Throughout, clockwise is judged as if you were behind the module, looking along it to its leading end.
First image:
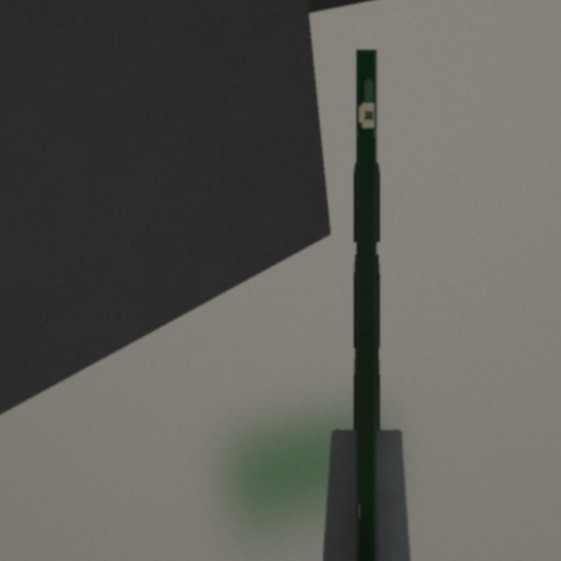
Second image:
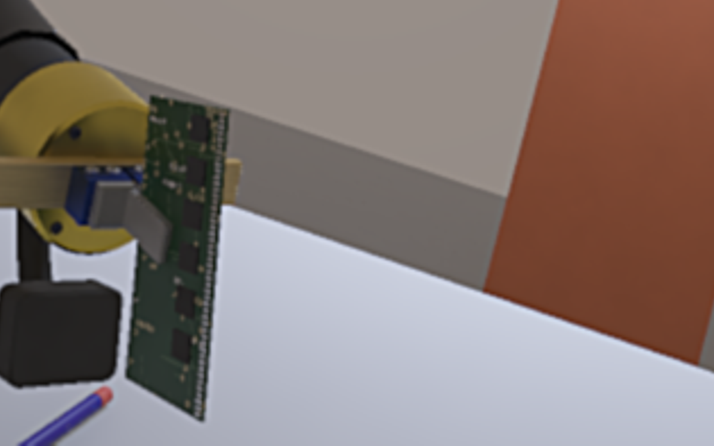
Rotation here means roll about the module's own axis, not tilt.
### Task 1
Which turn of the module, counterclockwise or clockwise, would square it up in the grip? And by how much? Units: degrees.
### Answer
0°
